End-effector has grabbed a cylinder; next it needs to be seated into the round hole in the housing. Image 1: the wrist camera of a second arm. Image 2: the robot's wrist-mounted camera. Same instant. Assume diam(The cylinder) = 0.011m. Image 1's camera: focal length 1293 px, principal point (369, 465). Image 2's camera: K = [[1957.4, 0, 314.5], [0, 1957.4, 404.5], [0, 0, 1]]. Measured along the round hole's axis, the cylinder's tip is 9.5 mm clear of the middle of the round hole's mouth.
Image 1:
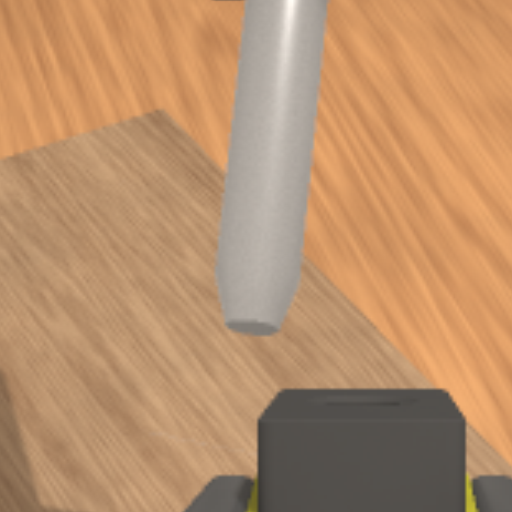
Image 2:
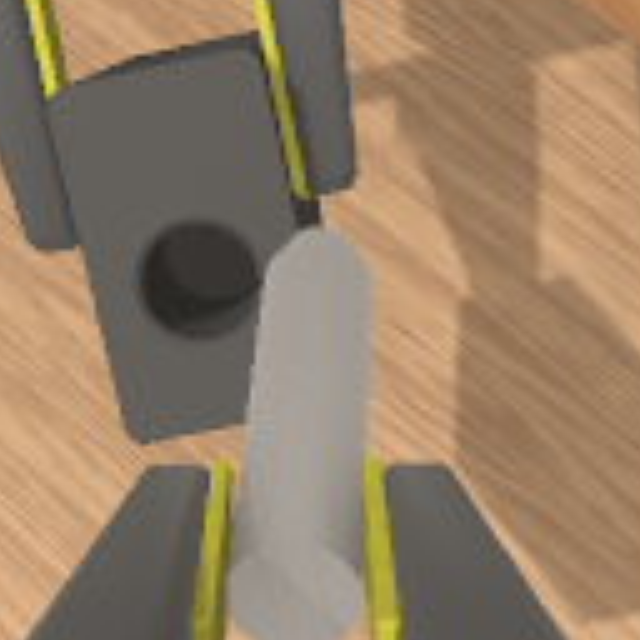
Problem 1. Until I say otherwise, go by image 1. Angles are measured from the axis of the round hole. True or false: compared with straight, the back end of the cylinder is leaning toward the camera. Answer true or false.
false
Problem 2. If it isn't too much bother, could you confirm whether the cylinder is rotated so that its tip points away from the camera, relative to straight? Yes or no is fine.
No
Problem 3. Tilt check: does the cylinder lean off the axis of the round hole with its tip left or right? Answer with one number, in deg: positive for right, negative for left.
-6
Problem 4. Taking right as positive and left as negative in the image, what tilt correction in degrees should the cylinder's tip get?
6°
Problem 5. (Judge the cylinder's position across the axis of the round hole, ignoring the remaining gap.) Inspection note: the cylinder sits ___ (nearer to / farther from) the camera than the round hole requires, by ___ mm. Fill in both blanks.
Nearer to, 1 mm
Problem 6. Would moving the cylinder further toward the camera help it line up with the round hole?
No
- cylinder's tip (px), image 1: (251, 328)
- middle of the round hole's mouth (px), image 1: (362, 400)
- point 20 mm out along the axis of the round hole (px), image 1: (362, 245)
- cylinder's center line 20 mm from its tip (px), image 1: (267, 180)
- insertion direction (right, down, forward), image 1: [0.00, 0.99, 0.15]
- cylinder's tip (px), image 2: (320, 255)
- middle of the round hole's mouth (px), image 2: (199, 283)
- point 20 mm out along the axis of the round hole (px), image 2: (184, 315)
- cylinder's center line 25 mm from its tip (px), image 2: (311, 375)
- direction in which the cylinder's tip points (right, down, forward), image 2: [0.04, -0.52, 0.85]
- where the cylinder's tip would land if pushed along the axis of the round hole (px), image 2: (321, 243)
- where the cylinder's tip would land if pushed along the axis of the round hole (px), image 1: (252, 401)
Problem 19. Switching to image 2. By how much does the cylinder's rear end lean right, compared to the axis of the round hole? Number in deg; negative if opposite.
-1
